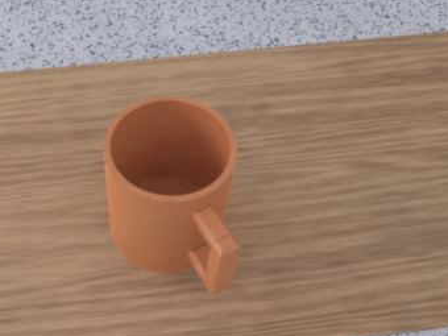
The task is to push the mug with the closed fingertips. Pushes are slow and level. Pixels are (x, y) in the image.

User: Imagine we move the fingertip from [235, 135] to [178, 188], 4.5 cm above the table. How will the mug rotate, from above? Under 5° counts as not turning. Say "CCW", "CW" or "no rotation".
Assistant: no rotation
